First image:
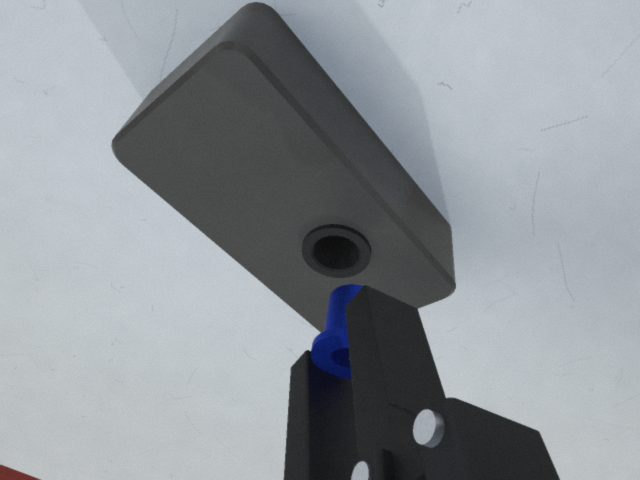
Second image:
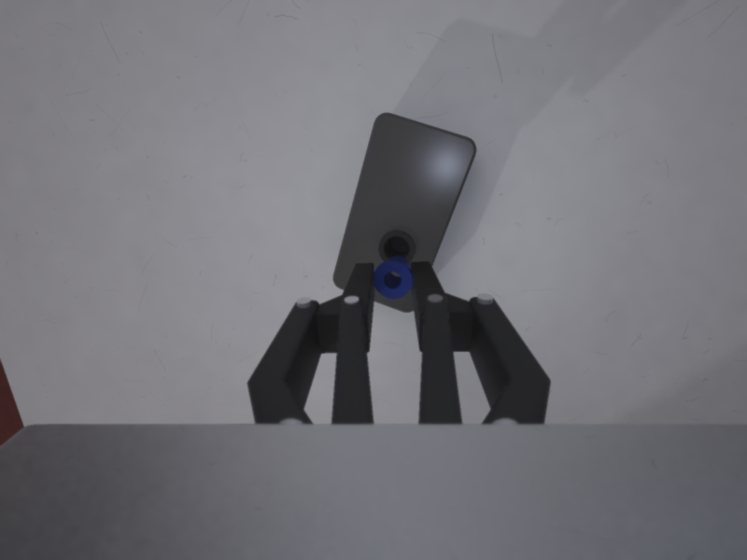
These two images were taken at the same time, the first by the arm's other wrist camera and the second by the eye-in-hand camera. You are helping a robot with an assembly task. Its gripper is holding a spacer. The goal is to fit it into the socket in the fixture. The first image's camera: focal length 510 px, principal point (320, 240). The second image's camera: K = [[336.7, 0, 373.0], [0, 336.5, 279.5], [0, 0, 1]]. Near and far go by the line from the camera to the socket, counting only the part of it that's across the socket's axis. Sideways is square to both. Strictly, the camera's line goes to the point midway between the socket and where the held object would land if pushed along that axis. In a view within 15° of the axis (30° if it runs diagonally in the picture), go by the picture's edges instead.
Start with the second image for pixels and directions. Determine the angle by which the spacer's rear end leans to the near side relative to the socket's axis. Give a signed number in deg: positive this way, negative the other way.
0
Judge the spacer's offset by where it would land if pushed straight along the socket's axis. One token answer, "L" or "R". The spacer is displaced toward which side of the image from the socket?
R
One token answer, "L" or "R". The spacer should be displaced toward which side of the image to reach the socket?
L
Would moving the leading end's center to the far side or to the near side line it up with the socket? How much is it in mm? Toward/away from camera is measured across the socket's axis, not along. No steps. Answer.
Near side, 3 mm
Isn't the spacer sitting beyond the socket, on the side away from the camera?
Yes
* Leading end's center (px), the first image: (354, 301)
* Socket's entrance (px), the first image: (335, 254)
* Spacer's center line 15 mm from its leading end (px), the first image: (348, 352)
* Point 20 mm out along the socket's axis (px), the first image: (326, 312)
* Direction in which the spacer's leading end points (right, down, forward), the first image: [0.14, -0.68, 0.72]
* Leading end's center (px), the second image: (398, 268)
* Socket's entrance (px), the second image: (396, 249)
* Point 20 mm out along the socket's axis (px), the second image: (389, 260)
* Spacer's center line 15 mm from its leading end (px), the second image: (393, 279)
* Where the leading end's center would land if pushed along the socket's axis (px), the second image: (402, 259)
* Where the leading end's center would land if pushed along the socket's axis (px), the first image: (359, 257)
